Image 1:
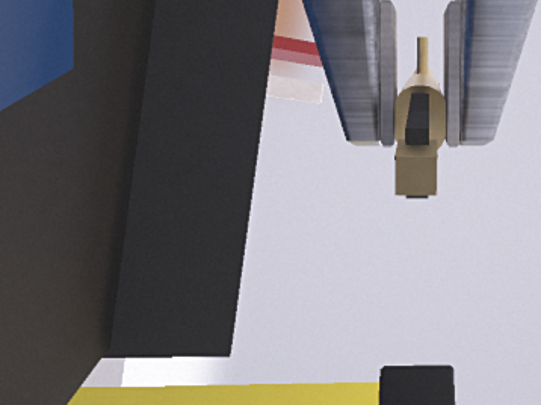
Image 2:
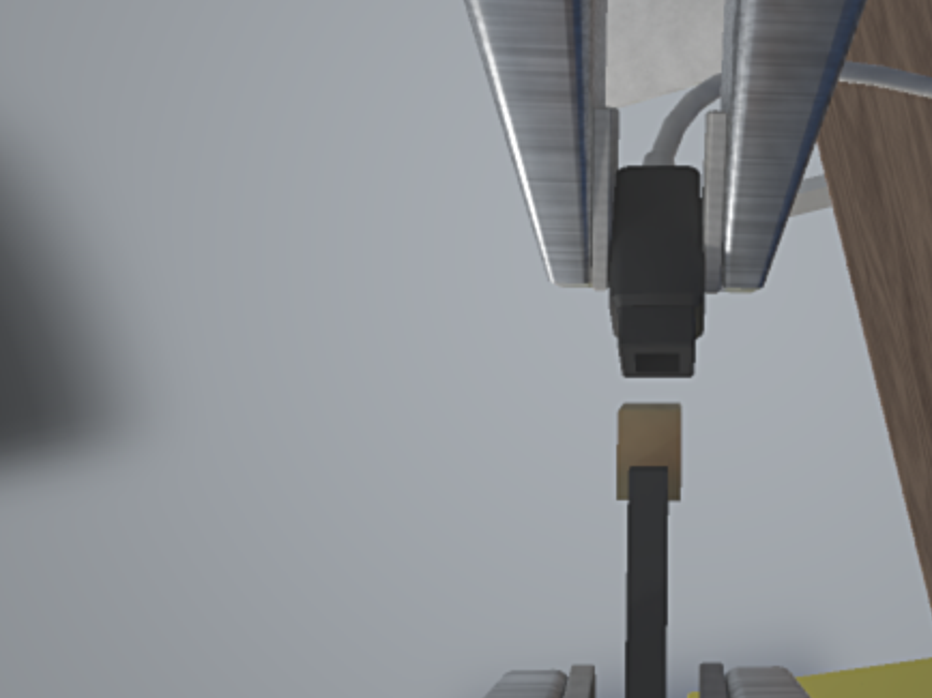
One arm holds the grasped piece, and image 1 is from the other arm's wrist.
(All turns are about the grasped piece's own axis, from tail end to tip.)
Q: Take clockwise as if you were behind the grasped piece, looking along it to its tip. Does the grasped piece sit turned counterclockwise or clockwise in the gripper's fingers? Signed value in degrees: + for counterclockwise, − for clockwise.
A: 0
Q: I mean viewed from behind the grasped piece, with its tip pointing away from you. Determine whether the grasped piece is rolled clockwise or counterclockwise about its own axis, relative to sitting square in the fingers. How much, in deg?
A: 0°
